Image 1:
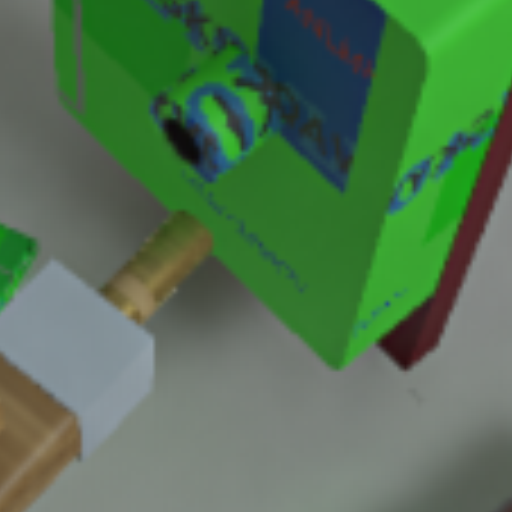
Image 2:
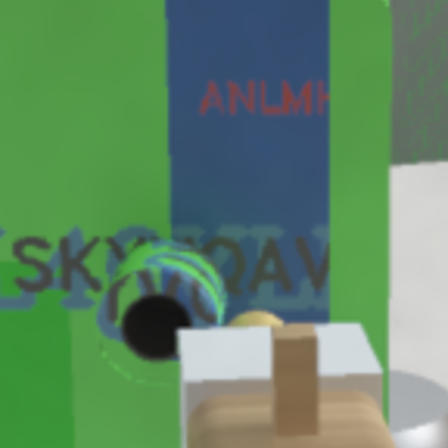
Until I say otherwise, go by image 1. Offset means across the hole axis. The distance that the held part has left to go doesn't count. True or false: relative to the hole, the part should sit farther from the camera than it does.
True
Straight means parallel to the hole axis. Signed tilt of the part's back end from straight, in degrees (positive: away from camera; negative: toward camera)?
-3°
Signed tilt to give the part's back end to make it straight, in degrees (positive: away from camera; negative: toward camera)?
+3°
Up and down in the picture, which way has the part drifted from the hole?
Down
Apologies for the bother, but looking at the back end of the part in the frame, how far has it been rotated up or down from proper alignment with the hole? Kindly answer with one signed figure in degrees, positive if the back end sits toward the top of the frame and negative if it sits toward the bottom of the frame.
-7°
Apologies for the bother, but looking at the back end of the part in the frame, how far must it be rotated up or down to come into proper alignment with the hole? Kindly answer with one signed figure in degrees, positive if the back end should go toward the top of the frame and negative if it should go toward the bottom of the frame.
+7°
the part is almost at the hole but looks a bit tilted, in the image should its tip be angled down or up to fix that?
its tip should be angled down.
